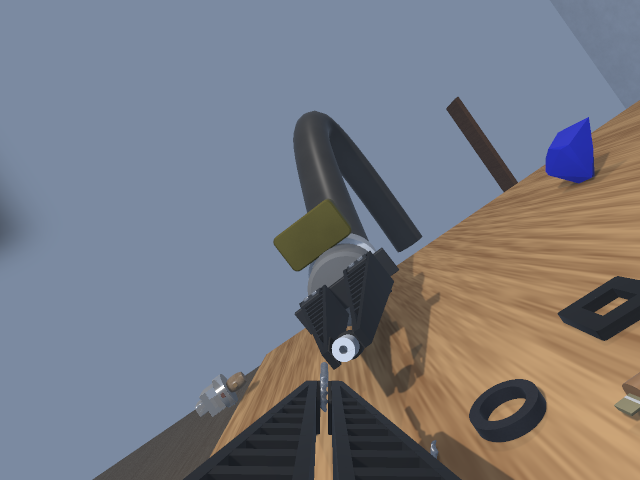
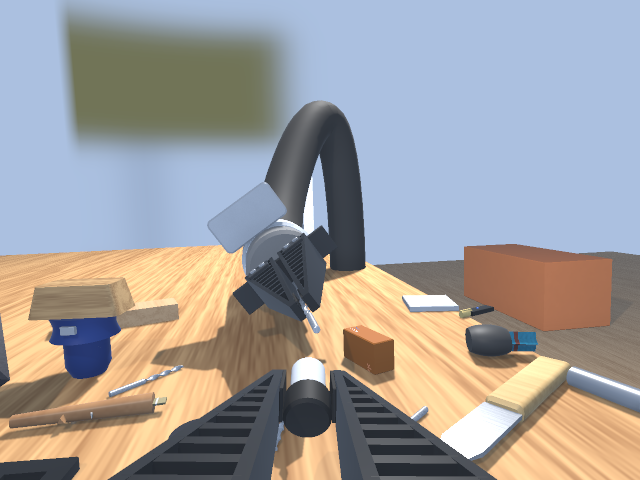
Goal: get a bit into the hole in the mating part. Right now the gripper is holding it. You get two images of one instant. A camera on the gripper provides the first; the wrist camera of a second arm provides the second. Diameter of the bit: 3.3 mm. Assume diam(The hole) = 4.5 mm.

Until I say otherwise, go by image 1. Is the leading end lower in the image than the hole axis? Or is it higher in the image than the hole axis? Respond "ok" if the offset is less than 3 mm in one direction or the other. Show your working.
Leading end at (324, 365), hole at (343, 349)
Gap along the axis ≈ 30.1 mm
Pushed straight in, it lands at (338, 354)
Its miss has a component of 4.8 px toward the bottom of the picture
Scale that way ≈ 2.0 px/mm
Offset = 4.8 / 2.0 = 2.4 mm
=> ok
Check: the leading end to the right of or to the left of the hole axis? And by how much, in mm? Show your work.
Leading end at (324, 365), hole at (343, 349)
Gap along the axis ≈ 30.1 mm
Pushed straight in, it lands at (338, 354)
Its miss has a component of 4.5 px to the left
Scale that way ≈ 1.92 px/mm
Offset = 4.5 / 1.92 = 2.3 mm
=> left, 2.3 mm
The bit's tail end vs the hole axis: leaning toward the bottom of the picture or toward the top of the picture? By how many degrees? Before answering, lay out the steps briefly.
Leading end at (324, 365)
30 mm back along its center line: (324, 387)
If it were straight, that would be at (304, 381)
The difference has a component of 6.2 px toward the bottom of the picture
At about 2.81 px/mm, that's 6.2 / 2.81 = 2.2 mm
Its tail end leans asin(2.2 / 30) = 4° that way, so its leading end points toward the top of the picture
=> down, 4 degrees
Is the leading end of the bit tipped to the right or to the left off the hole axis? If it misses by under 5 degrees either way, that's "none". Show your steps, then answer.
Leading end at (324, 365)
30 mm back along its center line: (324, 387)
If it were straight, that would be at (304, 381)
The difference has a component of 19.4 px to the right
At about 2.62 px/mm, that's 19.4 / 2.62 = 7.4 mm
Its tail end leans asin(7.4 / 30) = 14° that way, so its leading end points to the left
=> left
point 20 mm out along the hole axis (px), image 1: (334, 356)
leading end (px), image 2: (316, 330)
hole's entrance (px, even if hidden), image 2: (308, 371)
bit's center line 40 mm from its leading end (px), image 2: (304, 305)
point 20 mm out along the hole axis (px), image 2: (308, 341)
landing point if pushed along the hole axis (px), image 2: (317, 373)
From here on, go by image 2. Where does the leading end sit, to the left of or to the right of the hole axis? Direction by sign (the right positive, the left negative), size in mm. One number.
3.3
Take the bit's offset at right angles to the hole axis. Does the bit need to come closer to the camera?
Yes.
